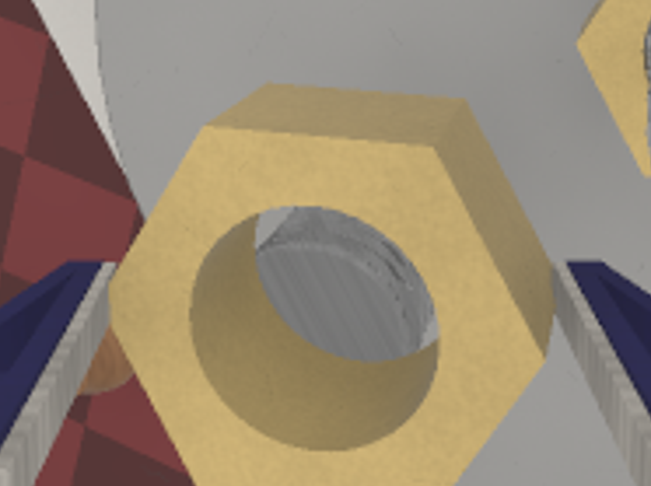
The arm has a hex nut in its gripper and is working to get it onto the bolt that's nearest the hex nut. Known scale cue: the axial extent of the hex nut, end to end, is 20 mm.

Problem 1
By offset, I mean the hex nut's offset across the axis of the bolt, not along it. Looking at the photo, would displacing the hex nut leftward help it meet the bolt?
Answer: Yes
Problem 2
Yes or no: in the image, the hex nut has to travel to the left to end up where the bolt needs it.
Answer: Yes
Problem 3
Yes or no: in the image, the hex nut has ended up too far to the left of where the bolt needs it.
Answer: No
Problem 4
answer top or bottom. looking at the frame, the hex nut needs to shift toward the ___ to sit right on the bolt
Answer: bottom
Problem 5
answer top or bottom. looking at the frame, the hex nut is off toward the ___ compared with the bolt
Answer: top
